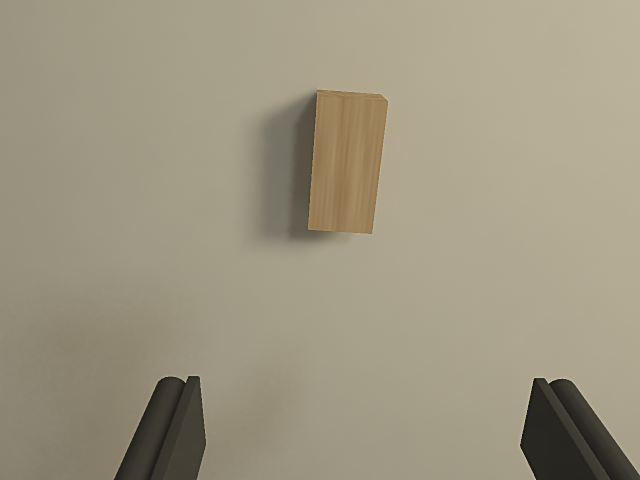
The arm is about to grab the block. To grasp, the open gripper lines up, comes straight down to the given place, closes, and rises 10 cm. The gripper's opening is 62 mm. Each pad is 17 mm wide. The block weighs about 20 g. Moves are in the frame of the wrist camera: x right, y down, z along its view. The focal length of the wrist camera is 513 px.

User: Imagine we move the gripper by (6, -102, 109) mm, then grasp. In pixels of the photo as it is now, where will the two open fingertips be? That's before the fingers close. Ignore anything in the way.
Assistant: (279, 69) and (432, 71)

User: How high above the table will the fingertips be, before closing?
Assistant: 4 mm

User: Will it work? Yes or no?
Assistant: No

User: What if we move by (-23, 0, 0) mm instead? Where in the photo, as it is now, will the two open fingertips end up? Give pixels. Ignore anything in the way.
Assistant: (85, 410) and (407, 411)

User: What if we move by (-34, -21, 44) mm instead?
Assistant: (118, 281) and (341, 282)
